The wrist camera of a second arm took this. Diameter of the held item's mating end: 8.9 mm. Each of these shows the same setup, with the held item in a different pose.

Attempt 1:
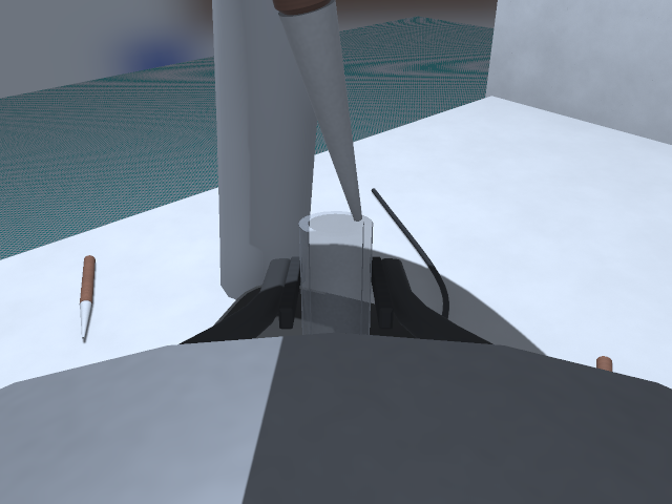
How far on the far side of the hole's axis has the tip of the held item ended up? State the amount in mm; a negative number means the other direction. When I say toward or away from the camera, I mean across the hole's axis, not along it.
-0.5
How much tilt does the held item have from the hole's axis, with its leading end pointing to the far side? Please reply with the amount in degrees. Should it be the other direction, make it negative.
17
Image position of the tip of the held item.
[358, 218]
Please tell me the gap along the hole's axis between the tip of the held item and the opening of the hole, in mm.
1.2 mm

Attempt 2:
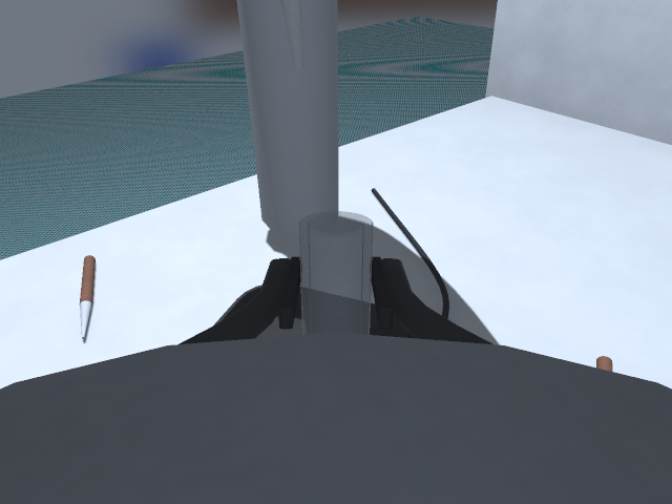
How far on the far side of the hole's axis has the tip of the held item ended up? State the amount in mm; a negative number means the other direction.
-2.5
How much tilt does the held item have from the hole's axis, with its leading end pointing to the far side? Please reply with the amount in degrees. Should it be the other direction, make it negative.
-1
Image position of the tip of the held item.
[298, 67]
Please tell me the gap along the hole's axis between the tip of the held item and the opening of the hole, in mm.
30.0 mm
